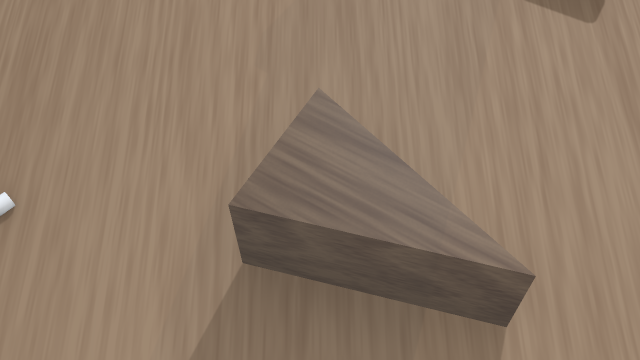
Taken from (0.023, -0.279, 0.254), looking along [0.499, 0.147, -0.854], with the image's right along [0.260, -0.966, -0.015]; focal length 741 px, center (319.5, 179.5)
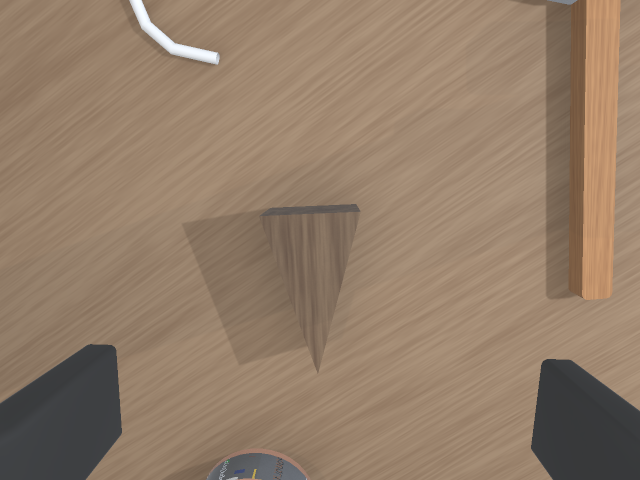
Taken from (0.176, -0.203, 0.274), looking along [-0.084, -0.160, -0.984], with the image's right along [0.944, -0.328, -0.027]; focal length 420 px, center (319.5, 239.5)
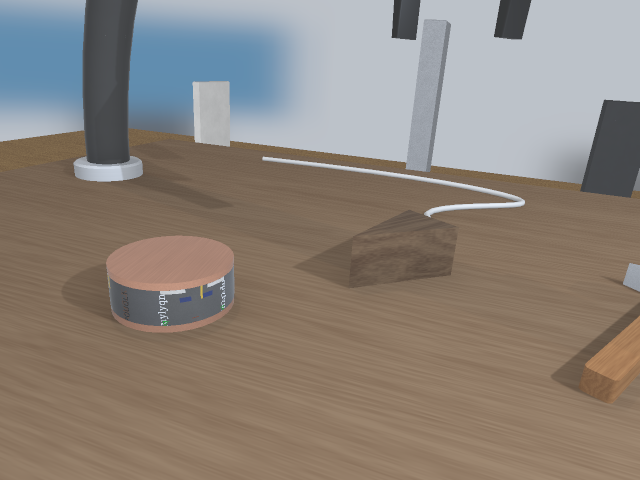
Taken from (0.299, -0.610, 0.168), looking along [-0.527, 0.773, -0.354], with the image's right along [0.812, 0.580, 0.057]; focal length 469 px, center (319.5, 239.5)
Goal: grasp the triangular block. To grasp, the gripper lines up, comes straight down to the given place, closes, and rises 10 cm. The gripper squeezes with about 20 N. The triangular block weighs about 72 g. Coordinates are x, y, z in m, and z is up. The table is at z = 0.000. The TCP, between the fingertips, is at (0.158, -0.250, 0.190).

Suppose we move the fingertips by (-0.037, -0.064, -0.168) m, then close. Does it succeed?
Yes.

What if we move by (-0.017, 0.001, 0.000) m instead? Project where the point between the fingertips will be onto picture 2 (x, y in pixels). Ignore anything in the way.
(249, 417)

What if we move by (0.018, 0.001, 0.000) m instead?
(403, 371)
